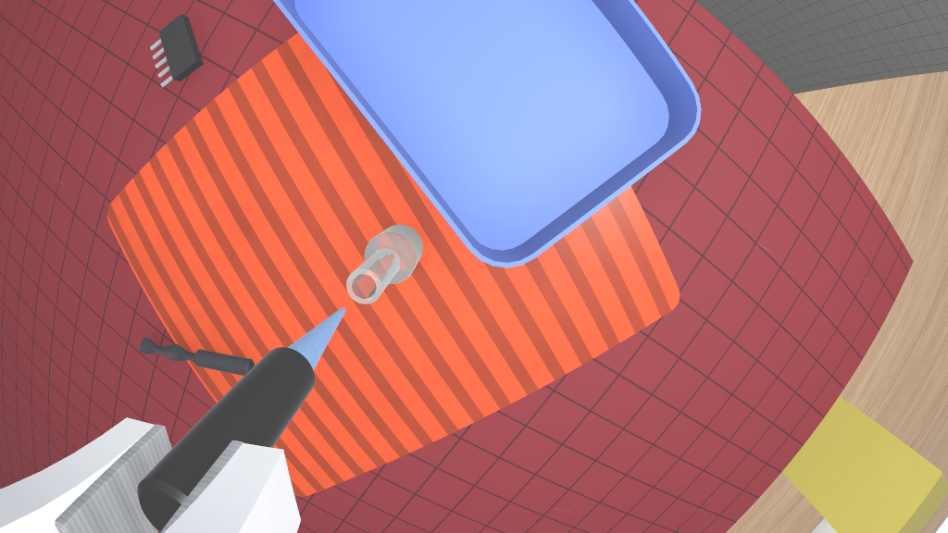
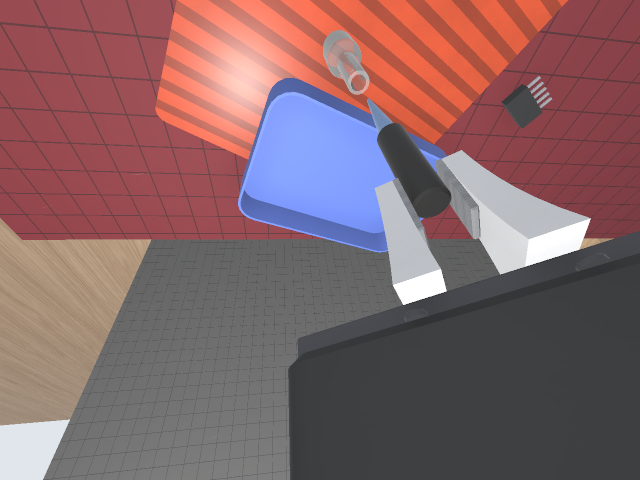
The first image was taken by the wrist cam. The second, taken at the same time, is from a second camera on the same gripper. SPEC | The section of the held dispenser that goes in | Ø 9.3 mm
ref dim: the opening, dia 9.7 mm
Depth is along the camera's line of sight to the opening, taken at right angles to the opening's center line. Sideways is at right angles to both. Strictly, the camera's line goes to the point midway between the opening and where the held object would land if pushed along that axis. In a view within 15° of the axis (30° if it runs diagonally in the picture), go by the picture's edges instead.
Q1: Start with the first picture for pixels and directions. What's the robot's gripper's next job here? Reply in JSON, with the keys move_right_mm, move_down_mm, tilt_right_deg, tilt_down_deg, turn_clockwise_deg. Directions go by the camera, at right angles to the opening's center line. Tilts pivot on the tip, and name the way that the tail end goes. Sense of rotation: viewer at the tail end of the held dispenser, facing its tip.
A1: {"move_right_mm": -0.2, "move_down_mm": 0.0, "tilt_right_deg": 0, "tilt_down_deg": 0, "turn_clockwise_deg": 0}
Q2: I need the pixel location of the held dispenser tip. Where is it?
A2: (343, 310)
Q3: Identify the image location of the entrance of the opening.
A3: (363, 286)
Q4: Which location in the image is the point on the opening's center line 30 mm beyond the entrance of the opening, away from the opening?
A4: (342, 310)
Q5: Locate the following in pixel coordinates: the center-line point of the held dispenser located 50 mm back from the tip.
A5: (281, 381)
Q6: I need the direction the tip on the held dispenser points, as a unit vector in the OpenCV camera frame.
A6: [-0.01, -0.21, 0.98]
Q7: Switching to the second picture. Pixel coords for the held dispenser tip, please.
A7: (368, 100)
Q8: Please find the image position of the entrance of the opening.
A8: (358, 82)
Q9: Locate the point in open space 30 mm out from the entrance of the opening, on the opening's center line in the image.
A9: (368, 100)
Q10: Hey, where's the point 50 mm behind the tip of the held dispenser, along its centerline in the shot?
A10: (393, 141)
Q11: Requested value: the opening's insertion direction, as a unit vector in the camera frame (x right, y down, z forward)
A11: [-0.10, -0.72, 0.69]
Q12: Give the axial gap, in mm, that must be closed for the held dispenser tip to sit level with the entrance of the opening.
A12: 29.8 mm
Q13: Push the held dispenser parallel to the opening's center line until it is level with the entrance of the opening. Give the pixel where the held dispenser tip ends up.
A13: (358, 83)
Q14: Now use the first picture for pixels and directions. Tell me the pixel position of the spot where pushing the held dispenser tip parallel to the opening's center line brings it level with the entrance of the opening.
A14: (364, 286)
